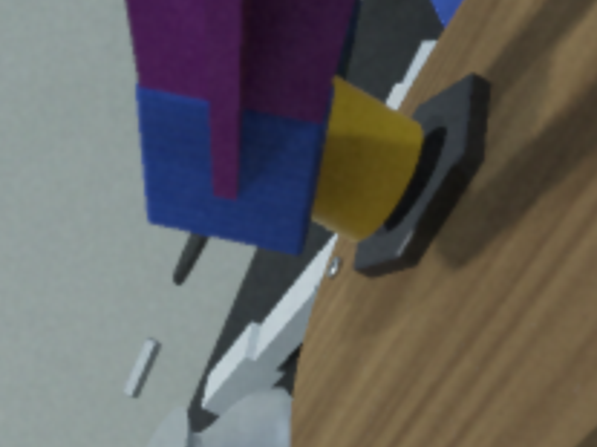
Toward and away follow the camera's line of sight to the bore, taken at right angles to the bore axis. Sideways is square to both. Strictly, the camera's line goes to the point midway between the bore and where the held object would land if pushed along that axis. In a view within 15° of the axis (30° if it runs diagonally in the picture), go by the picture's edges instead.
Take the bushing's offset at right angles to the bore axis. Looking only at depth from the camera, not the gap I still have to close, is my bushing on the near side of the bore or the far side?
It's on the near side.

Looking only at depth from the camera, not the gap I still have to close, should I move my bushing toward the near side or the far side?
Toward the far side.

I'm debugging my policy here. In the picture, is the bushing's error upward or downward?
Downward

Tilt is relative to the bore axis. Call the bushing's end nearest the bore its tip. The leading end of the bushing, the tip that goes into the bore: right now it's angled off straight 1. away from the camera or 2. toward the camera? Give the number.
1
